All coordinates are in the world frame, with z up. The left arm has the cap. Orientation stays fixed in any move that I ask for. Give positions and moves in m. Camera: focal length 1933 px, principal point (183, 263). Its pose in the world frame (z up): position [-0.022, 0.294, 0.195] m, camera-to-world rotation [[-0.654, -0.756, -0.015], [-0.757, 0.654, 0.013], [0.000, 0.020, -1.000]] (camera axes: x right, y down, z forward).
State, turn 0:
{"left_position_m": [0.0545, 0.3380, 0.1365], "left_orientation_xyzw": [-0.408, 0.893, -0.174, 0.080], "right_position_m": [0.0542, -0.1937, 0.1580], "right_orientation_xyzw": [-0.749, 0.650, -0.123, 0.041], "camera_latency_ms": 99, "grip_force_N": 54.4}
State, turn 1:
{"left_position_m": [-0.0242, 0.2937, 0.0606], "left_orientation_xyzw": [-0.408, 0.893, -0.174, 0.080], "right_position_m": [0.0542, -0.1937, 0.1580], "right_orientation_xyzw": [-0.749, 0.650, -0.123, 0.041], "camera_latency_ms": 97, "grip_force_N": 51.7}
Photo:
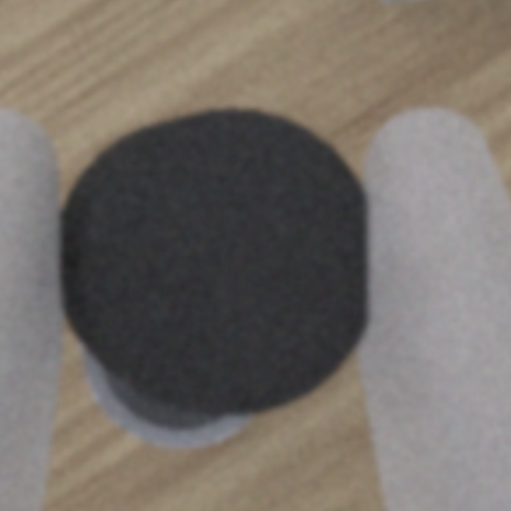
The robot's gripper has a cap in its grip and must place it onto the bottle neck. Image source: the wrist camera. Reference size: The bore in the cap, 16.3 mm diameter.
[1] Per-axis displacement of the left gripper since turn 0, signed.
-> [-0.0787, -0.0443, -0.0759]

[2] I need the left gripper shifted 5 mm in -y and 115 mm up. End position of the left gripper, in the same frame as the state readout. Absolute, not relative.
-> [-0.0242, 0.2887, 0.1756]
